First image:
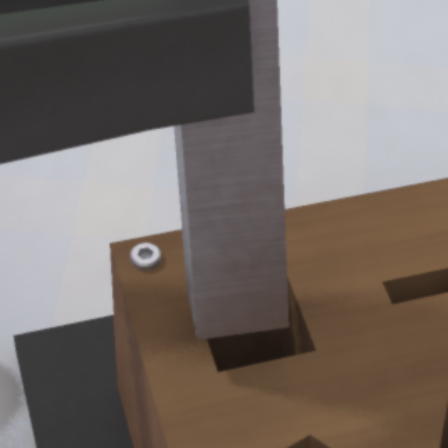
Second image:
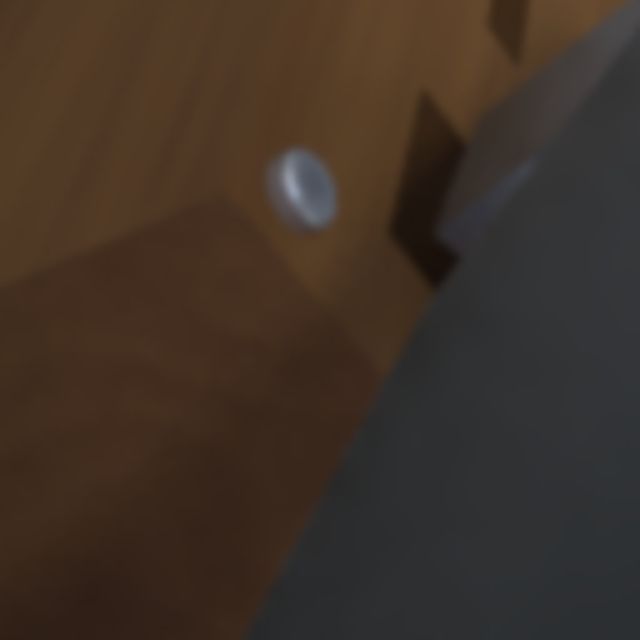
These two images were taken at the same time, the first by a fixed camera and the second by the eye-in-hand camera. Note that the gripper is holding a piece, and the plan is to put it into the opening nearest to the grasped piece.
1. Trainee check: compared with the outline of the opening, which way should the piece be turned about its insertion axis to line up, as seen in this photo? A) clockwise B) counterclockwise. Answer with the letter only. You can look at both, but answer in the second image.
B
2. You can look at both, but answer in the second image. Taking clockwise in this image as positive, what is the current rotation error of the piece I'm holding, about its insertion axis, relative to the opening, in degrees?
+7°
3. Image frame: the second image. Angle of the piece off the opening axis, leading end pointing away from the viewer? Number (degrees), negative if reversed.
9
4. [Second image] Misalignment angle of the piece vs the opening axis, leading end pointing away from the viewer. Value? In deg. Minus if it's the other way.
9
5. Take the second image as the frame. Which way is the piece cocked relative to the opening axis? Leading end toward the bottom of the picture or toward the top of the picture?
down
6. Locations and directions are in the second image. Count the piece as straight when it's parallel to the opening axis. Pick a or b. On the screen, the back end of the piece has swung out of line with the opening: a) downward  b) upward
b
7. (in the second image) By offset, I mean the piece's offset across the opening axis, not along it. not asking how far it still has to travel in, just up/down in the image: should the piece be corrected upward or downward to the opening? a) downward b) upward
b
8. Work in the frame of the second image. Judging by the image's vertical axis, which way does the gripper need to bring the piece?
Up
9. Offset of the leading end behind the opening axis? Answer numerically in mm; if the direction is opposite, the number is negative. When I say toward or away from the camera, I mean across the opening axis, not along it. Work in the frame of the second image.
-2.6
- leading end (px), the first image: (236, 306)
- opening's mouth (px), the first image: (253, 321)
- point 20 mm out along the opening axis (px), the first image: (257, 248)
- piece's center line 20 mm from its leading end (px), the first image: (230, 209)
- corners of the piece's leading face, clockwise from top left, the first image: (186, 285), (273, 274), (289, 327), (197, 339)
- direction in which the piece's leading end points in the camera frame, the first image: [0.02, 0.86, 0.51]
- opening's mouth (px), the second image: (467, 234)
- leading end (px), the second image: (532, 237)
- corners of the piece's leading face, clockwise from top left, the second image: (478, 116), (618, 240), (588, 364), (433, 233)
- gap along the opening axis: 5.9 mm
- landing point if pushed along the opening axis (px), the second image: (464, 265)
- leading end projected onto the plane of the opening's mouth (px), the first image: (235, 326)
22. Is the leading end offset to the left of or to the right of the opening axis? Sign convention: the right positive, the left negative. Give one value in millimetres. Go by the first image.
-3.0
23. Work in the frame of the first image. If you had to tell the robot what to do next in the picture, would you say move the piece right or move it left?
I'd say move it right.
